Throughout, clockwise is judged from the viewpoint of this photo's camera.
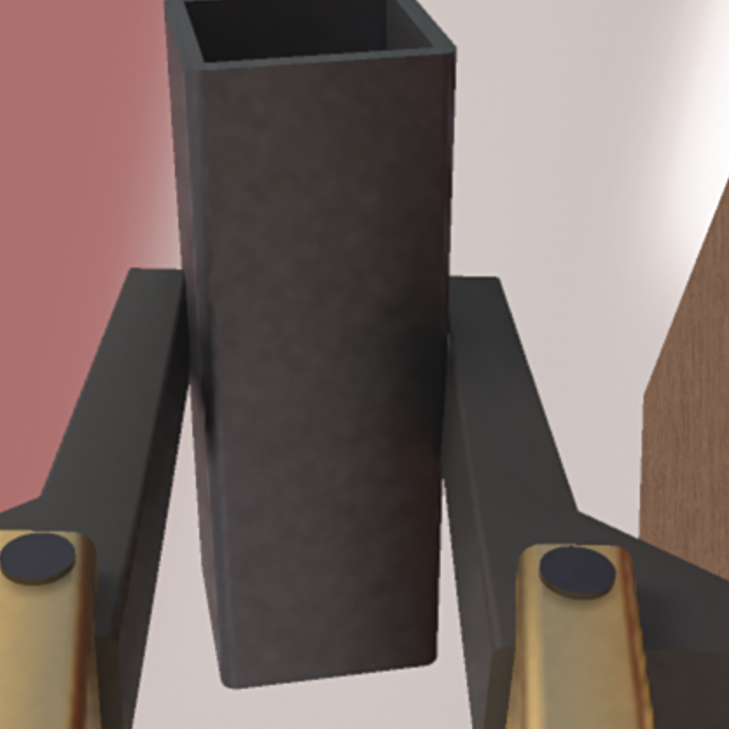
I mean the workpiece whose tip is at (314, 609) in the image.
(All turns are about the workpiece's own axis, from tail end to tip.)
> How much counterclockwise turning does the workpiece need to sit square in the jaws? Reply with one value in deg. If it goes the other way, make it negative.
-10
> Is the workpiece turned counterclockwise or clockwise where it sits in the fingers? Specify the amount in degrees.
10° counterclockwise
